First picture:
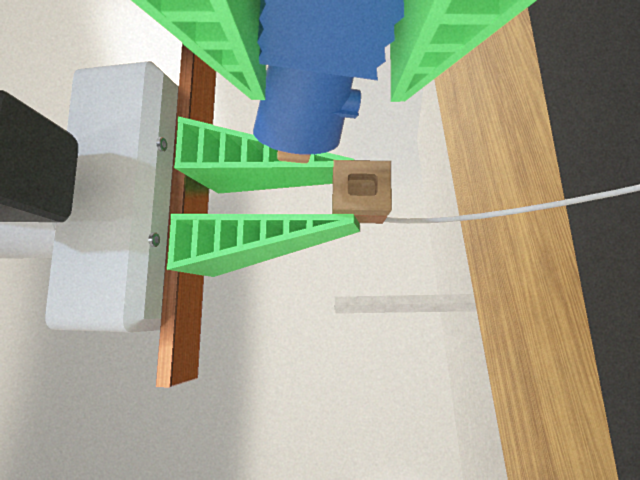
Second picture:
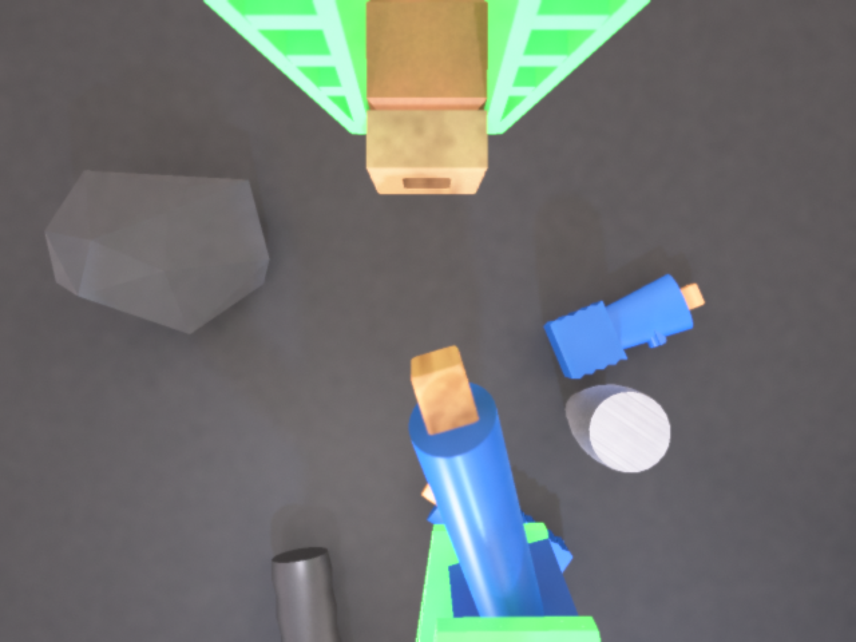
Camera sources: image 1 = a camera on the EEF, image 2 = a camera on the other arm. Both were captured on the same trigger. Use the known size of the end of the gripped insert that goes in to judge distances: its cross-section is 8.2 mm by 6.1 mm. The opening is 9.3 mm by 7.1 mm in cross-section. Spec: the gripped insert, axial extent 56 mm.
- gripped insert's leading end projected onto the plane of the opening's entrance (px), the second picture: (435, 150)
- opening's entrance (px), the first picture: (362, 184)
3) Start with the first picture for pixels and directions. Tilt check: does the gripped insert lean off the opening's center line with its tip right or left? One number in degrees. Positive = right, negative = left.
-11
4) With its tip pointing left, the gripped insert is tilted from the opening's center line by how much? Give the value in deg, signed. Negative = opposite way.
11
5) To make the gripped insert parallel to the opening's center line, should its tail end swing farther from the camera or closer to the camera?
closer
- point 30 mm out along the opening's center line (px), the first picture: (373, 150)
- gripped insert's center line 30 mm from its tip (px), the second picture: (500, 571)
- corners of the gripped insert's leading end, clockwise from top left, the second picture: (411, 357), (455, 344), (461, 364), (411, 378)
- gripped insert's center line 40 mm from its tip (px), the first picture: (323, 20)
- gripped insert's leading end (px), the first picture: (293, 153)
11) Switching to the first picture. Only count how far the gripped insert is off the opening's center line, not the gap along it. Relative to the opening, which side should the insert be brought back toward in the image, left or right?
Right
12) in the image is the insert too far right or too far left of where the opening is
too far left
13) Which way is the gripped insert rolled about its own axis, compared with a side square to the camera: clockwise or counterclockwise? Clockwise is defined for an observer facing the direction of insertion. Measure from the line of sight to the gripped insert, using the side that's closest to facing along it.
counterclockwise
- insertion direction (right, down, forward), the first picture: [0.01, 0.16, 0.99]
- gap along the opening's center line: 24.5 mm
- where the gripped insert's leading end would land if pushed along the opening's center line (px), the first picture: (298, 180)
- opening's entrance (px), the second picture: (427, 184)
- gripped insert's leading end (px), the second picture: (434, 360)
